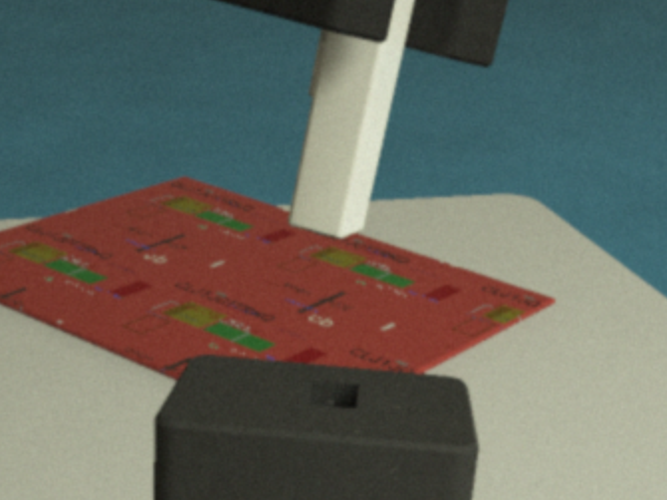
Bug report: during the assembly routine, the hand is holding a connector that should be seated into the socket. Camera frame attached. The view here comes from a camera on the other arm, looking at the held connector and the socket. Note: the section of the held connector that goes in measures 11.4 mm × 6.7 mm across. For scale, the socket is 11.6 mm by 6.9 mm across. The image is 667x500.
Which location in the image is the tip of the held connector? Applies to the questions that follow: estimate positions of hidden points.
(325, 228)
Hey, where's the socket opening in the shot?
(330, 394)
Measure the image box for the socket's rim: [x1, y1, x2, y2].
[300, 379, 359, 409]
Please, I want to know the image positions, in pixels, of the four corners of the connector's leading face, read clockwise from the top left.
(285, 224), (311, 216), (363, 231), (340, 240)
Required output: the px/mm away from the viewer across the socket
2.1
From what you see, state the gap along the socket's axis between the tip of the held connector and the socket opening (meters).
0.0199
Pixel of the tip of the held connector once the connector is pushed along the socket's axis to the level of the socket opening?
(314, 392)
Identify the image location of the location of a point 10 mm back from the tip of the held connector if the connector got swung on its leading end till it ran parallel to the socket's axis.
(332, 137)
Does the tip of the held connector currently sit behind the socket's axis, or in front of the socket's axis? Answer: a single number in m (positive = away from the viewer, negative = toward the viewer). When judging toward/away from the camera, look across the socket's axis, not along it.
0.0002
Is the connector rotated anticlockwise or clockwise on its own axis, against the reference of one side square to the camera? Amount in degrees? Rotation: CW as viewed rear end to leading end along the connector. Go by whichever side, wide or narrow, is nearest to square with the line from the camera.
13 degrees clockwise
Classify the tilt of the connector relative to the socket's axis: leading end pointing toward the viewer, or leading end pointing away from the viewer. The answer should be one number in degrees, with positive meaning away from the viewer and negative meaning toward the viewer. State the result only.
0
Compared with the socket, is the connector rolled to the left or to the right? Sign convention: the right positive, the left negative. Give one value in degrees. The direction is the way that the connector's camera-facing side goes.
-12
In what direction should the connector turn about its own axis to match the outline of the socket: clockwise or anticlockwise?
anticlockwise
